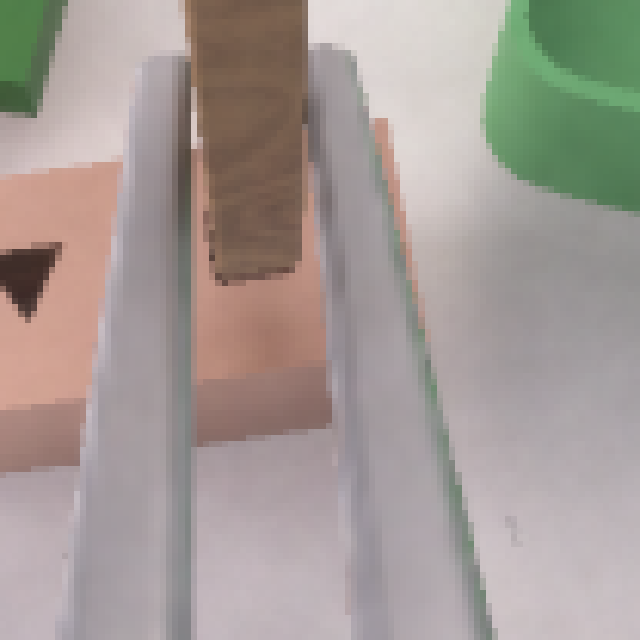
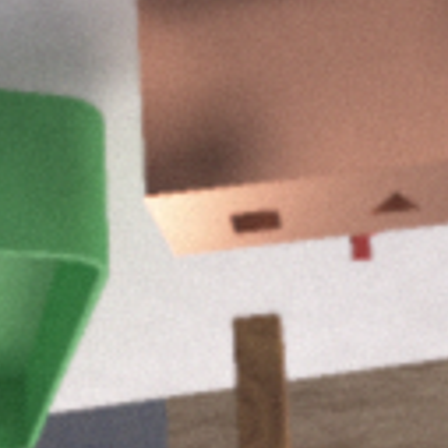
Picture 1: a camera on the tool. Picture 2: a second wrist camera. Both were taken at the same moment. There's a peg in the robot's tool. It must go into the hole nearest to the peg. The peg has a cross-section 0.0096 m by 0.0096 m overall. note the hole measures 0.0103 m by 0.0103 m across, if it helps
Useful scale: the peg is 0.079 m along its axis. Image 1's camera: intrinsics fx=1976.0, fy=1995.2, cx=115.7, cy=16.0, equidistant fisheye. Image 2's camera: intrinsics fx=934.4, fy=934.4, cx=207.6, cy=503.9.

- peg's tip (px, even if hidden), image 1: (254, 231)
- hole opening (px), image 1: (249, 239)
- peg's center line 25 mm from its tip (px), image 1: (250, 159)
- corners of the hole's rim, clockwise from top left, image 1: (202, 206), (284, 194), (297, 273), (214, 286)
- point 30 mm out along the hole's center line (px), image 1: (244, 161)
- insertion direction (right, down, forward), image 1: [0.08, 0.39, 0.92]
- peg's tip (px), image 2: (257, 320)
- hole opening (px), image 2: (255, 221)
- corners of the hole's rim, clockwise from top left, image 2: (227, 214), (277, 208), (282, 229), (234, 234)
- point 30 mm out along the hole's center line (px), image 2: (263, 363)
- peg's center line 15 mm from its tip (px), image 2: (262, 395)
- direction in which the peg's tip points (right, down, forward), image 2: [-0.05, -0.99, 0.12]
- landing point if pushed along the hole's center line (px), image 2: (251, 209)
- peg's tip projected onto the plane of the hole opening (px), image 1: (257, 285)
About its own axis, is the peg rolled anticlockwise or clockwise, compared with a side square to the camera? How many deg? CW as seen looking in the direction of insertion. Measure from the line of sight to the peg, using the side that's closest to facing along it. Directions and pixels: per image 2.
Unclear from this view: probably between 17° clockwise and 17° anticlockwise. I'd look again from closer, or from another side.
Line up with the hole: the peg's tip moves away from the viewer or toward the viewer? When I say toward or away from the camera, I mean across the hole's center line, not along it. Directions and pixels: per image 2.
away
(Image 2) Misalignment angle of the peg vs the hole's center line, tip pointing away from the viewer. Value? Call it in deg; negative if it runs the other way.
0
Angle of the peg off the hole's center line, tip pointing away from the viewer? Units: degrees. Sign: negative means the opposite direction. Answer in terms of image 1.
0
